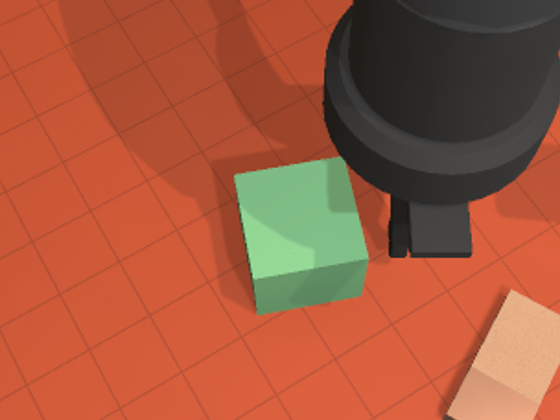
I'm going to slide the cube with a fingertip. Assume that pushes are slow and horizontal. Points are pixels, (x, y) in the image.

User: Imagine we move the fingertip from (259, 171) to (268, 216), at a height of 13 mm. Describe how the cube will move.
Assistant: It slides, and turns counterclockwise by about 15° (seen from above).

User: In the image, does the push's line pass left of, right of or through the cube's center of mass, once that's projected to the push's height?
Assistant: Left of it

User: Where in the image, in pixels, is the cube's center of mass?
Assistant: (299, 237)

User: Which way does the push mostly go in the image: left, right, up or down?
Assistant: down
